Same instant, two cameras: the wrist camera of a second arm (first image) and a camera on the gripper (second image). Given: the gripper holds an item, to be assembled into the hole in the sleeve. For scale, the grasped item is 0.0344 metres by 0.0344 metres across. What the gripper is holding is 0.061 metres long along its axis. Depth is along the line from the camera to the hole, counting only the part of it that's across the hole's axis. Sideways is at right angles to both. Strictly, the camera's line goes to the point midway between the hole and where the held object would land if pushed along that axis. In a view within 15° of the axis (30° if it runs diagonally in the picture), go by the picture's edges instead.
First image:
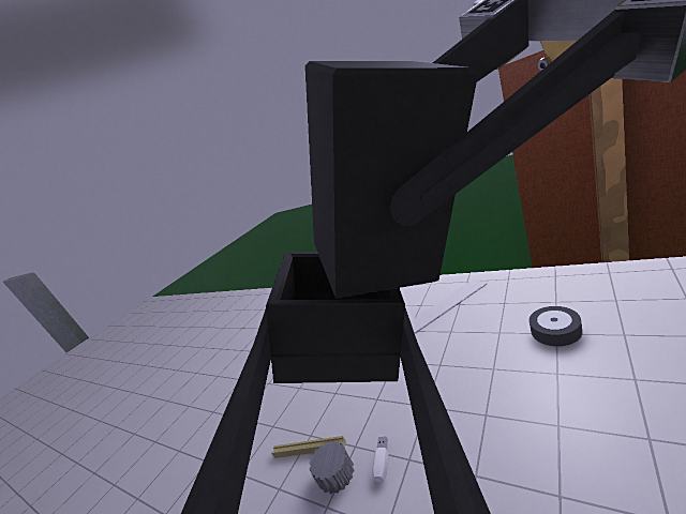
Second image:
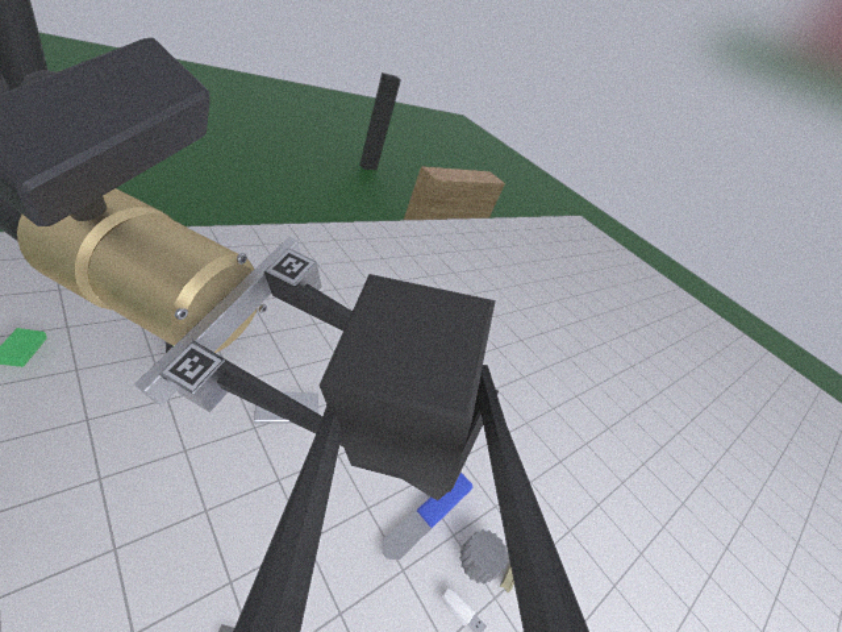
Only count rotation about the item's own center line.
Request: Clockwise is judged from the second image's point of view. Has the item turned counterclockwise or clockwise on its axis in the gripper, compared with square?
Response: Clockwise

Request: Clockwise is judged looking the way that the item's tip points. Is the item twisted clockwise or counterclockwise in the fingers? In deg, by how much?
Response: Clockwise, 15°
